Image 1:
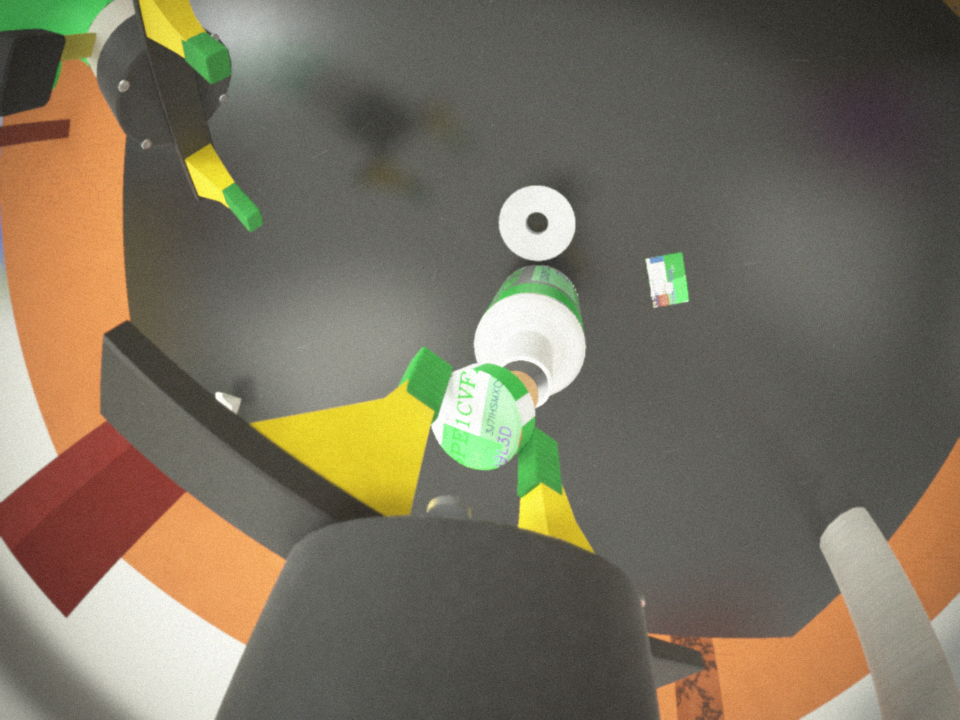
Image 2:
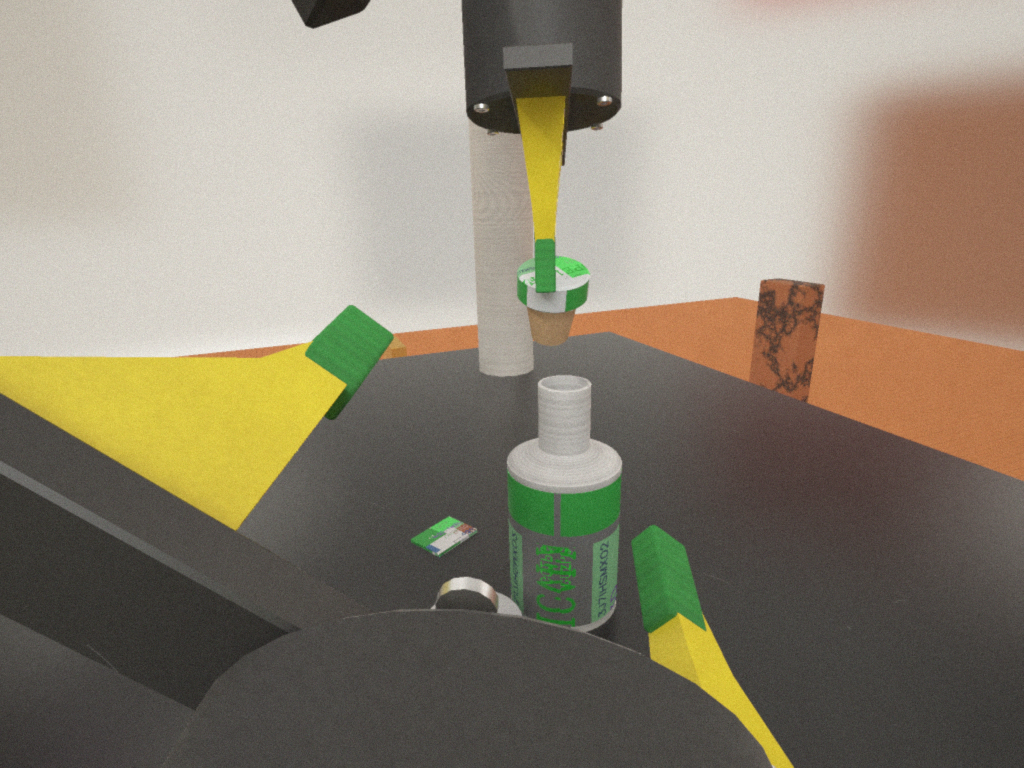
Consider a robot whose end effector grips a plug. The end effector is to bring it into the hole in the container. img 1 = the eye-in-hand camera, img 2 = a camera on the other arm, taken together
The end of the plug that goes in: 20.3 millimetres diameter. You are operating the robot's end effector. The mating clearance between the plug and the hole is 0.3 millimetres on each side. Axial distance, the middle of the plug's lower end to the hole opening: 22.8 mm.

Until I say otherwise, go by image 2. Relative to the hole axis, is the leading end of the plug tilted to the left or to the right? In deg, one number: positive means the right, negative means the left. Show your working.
Leading end at (549, 335)
20 mm back along its center line: (552, 293)
If it were straight, that would be at (549, 287)
The difference has a component of 2.7 px to the right
At about 2.47 px/mm, that's 2.7 / 2.47 = 1.1 mm
Its tail end leans asin(1.1 / 20) = 3° that way, so its leading end points to the left
Final answer: -3
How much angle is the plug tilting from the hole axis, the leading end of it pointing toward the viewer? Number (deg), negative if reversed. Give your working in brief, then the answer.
If it were straight, the plug would be seen about 77° from end-on
It's seen about 56° from end-on
Its tail end leans 77 - 56 = 21° toward the viewer, so its leading end points away from the viewer
Final answer: -21
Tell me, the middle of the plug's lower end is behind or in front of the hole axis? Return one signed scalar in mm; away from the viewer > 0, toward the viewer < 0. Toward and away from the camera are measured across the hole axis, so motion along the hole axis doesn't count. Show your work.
Image 2: leading end at (549, 335), hole at (564, 382)
Image 1: leading end at (516, 393), hole at (521, 384)
Let g be the gap along the axis, d the offset away from image 2's camera, and s the offset to the right in image 2
s ≈ -6.4 mm
In image 2 it looks 20.1 mm out along the axis: 0.95 g + 0.31 d = 20.1
In image 1 it looks -1.1 mm across the axis (right is positive): 0.86 d - 0.52 s = -1.1
Solving: g = 22.8 mm, d = -5.1 mm
Final answer: -5.1
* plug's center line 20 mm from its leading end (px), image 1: (488, 411)
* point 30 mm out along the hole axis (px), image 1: (512, 426)
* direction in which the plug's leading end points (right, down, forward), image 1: [0.48, -0.18, 0.86]
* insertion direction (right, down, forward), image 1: [0.19, -0.40, 0.90]
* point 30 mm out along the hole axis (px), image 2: (564, 315)
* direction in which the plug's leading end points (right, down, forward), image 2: [-0.01, 0.78, 0.63]
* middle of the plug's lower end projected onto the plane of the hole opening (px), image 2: (549, 386)
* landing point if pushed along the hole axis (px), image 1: (523, 365)
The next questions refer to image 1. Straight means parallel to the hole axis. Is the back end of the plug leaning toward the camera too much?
Yes
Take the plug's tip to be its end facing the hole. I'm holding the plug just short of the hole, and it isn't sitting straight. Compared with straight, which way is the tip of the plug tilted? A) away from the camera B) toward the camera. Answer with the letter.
A
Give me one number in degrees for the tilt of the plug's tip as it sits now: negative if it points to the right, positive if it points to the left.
-19°
